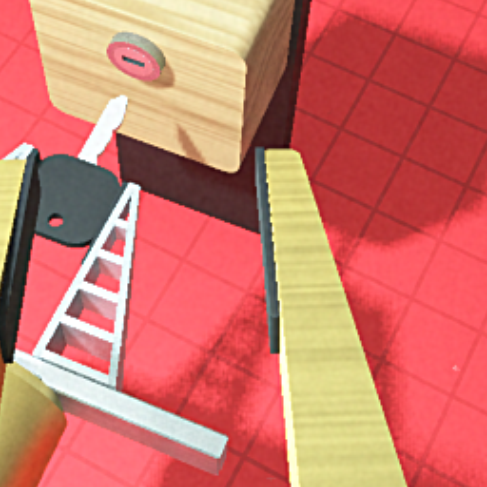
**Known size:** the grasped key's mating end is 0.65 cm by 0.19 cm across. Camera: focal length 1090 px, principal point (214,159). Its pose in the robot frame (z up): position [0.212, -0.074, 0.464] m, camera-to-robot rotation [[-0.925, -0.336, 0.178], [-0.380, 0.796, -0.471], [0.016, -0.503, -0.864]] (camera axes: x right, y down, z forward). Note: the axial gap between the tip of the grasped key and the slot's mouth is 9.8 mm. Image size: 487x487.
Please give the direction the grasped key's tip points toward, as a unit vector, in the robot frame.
[0.00, -1.00, -0.04]
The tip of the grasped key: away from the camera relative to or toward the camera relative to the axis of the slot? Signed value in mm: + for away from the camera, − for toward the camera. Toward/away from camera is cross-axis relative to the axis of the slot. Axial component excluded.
+5
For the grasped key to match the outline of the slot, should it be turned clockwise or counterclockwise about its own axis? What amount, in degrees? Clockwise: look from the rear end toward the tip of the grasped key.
Can't tell exactly from this view: somewhere between 10° clockwise and 30° counterclockwise. A closer look or another angle would help.
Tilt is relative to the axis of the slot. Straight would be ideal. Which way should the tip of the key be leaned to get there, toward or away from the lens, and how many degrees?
Toward the lens, 2°
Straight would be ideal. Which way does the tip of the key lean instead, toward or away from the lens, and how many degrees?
Away from the lens, 2°
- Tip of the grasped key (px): (124,98)
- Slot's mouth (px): (133,61)
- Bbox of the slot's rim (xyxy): [121, 55, 144, 68]
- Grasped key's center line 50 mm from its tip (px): (47,236)
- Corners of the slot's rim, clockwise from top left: (121,55), (144,62), (144,68), (122,60)
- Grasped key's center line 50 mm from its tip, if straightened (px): (48,239)
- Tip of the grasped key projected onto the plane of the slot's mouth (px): (138,73)
